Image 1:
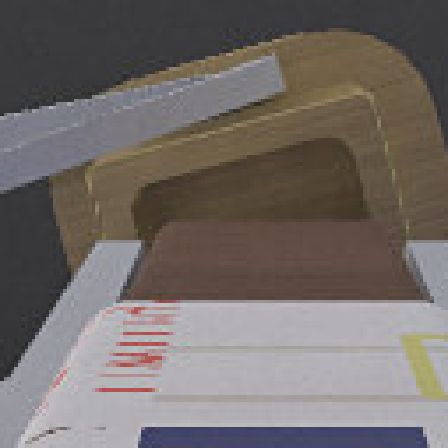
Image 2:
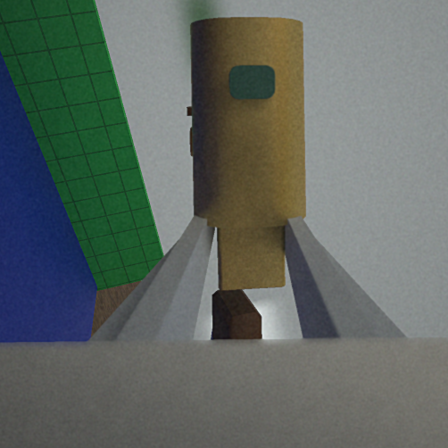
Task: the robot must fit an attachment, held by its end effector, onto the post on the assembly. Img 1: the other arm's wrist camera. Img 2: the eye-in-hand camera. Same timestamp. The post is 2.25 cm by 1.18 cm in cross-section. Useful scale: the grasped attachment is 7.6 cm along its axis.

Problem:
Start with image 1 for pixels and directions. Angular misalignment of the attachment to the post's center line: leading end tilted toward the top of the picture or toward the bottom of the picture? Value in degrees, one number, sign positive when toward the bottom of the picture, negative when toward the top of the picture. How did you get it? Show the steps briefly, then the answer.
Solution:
Leading end at (252, 220)
50 mm back along its center line: (257, 171)
If it were straight, that would be at (257, 167)
The difference has a component of 3.4 px toward the bottom of the picture
At about 7.39 px/mm, that's 3.4 / 7.39 = 0.5 mm
Its back end leans asin(0.5 / 50) = 1° that way, so its leading end points toward the top of the picture
So: -1

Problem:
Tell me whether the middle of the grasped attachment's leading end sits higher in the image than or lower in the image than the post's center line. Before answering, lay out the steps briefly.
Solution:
Leading end at (252, 220), post at (275, 279)
Gap along the axis ≈ 12.0 mm
Pushed straight on, it lands at (250, 238)
Its miss has a component of 40.3 px toward the top of the picture
Scale that way ≈ 10.44 px/mm
Offset = 40.3 / 10.44 = 3.9 mm
So: higher

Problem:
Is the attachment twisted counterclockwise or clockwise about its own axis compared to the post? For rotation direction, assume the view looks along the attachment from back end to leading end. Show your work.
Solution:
Across its leading end, its midline runs from (108, 259) to (396, 181)
Matched to the post, that would run from (102, 220) to (401, 220)
So it's rolled about 15° clockwise
So: clockwise

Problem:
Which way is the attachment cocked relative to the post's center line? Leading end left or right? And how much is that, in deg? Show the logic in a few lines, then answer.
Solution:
Leading end at (252, 220)
50 mm back along its center line: (257, 171)
If it were straight, that would be at (257, 167)
The difference has a component of 0.5 px left
At about 7.42 px/mm, that's 0.5 / 7.42 = 0.1 mm
Its back end leans asin(0.1 / 50) = 0° that way
So: 0 degrees

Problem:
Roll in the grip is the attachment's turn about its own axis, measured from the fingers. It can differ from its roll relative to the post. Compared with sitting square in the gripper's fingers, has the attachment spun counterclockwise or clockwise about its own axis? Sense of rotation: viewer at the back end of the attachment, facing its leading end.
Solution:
counterclockwise
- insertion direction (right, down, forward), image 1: [0.00, 0.04, -1.00]
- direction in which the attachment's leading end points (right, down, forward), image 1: [0.00, 0.03, -1.00]
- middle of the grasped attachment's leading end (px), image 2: (248, 267)
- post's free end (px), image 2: (235, 300)
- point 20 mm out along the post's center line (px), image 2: (234, 243)
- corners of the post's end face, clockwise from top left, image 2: (217, 289), (237, 286), (255, 311), (232, 316)
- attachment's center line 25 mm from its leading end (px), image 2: (247, 193)
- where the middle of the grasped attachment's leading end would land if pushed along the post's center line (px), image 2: (248, 301)

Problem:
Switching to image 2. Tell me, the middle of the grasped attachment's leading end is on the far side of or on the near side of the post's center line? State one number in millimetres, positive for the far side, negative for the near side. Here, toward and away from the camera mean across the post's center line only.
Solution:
-1.0

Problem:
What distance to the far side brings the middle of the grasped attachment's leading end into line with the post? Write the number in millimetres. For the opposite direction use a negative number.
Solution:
1.0
